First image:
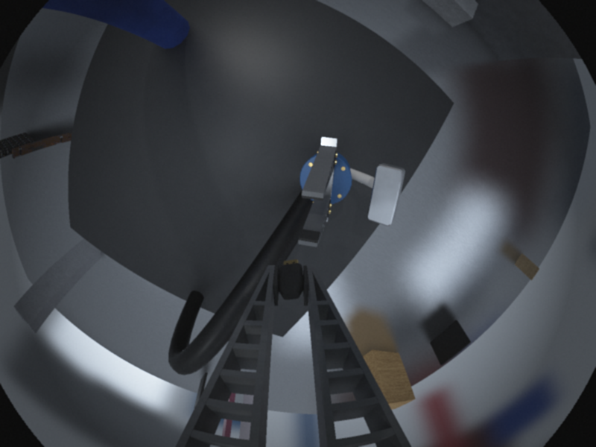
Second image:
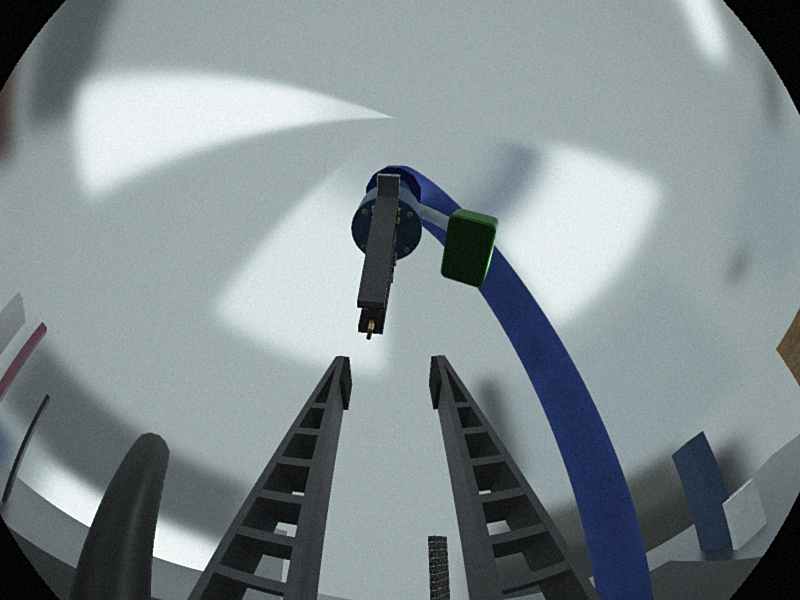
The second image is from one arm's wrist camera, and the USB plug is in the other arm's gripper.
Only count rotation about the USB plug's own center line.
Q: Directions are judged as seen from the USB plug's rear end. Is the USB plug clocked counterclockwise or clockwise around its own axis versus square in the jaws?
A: counterclockwise
